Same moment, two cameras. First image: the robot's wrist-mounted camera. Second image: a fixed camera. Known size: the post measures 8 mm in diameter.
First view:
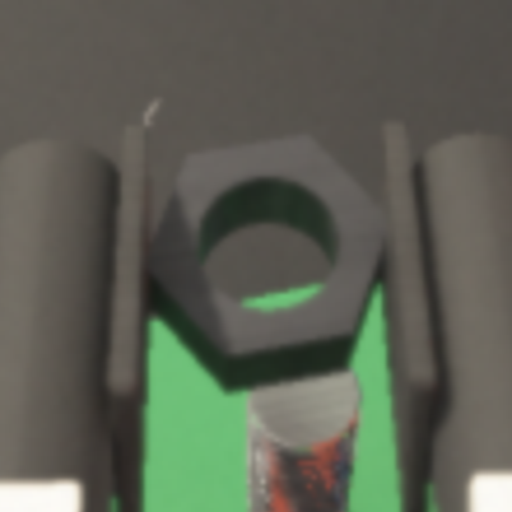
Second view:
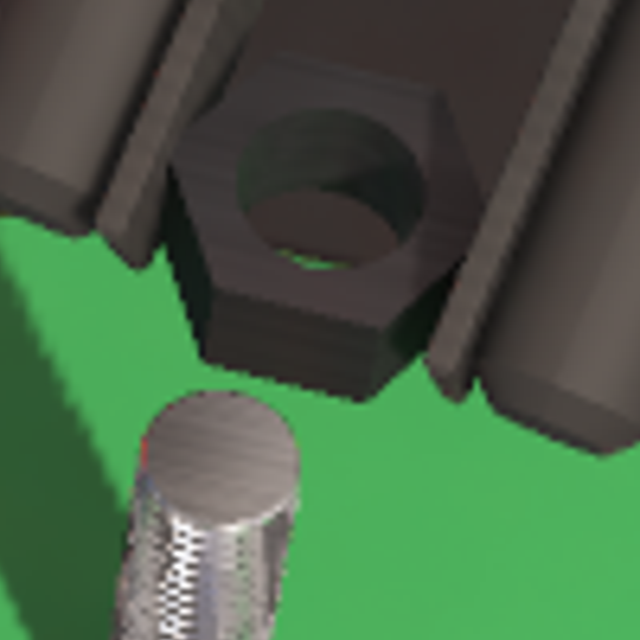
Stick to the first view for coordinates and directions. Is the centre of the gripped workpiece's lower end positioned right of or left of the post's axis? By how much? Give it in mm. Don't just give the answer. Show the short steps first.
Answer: Leading end at [267, 286], post at [305, 394]
Gap along the axis ≈ 19.0 mm
Pushed straight on, it lands at [264, 394]
Its miss has a component of 40.1 px left
Scale that way ≈ 14.61 px/mm
Offset = 40.1 / 14.61 = 2.7 mm
So: 2.7 mm left
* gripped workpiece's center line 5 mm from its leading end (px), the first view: [267, 253]
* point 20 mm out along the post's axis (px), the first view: [312, 279]
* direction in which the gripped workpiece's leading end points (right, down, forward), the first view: [-0.03, 0.53, 0.84]
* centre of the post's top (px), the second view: [221, 457]
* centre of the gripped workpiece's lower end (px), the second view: [314, 268]
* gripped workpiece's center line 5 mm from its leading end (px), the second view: [326, 209]
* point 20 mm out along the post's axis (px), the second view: [260, 233]
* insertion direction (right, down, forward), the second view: [-0.07, 0.59, 0.81]
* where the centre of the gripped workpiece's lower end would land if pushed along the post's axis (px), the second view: [274, 479]
